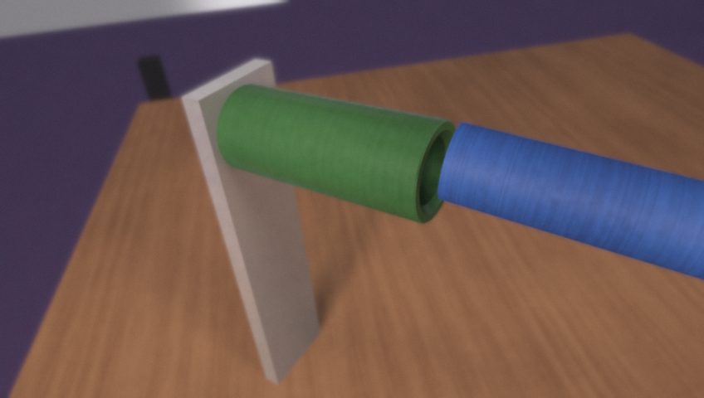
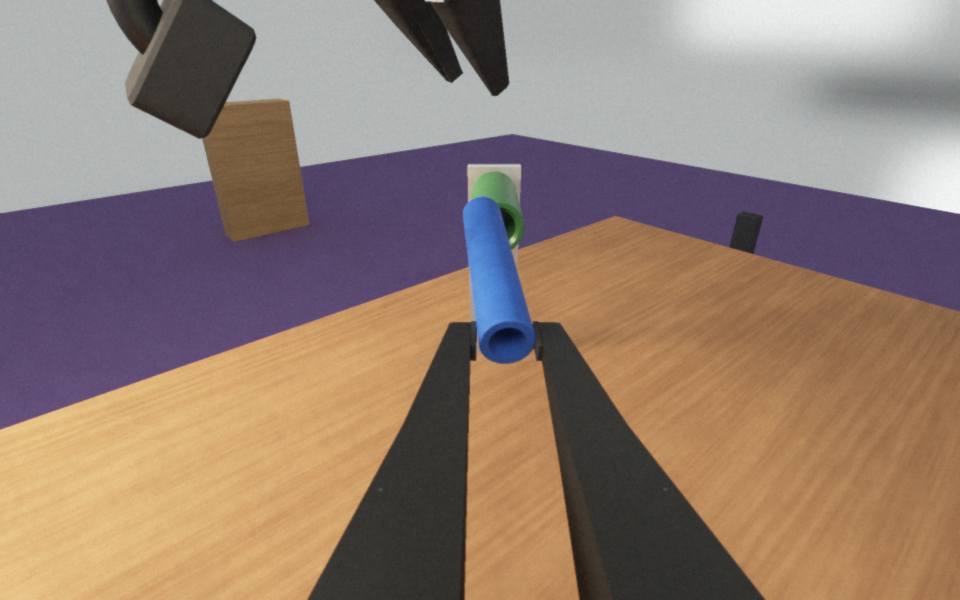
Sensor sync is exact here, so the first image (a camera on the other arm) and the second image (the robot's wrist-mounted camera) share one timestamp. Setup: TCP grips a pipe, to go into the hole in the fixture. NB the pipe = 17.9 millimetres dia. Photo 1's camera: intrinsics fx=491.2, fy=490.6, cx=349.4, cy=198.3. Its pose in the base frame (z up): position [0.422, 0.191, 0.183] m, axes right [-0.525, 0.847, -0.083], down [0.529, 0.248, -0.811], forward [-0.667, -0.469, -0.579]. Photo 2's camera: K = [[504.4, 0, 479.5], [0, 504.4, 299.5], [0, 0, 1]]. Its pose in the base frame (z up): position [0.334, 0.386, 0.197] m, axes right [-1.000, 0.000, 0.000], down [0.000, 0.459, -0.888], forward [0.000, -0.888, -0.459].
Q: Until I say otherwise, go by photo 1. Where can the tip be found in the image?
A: (452, 161)
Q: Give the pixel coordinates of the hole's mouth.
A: (438, 172)
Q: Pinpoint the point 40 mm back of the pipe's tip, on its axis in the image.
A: (650, 215)
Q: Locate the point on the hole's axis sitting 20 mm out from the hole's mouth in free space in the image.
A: (518, 192)
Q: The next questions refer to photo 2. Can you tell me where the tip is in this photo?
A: (481, 214)
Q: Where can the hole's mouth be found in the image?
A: (497, 228)
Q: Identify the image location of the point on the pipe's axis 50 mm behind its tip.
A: (492, 267)
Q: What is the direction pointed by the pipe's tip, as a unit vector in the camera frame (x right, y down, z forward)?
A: [-0.08, -0.55, 0.83]
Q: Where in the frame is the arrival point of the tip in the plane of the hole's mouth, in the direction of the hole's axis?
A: (481, 210)
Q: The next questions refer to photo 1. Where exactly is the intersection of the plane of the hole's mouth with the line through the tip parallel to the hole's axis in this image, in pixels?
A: (425, 155)
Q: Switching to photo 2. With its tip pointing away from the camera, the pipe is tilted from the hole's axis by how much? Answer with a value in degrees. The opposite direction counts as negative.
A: -6
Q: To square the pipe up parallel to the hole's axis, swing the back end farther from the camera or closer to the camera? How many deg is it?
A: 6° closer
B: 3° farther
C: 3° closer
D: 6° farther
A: A
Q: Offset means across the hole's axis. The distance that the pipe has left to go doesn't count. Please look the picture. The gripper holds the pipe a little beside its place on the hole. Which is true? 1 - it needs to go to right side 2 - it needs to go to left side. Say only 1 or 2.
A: 1
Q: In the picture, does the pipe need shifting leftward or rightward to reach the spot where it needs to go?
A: It needs shifting rightward.
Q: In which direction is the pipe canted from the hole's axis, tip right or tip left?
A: left
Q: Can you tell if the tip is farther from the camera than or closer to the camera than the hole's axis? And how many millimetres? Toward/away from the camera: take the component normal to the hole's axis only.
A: closer, 9.7 mm
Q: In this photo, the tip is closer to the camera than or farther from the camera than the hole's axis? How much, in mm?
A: closer, 9.7 mm
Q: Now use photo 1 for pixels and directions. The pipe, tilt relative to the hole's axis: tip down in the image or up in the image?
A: up
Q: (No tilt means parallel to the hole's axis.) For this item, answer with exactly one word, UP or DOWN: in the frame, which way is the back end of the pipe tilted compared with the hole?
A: DOWN
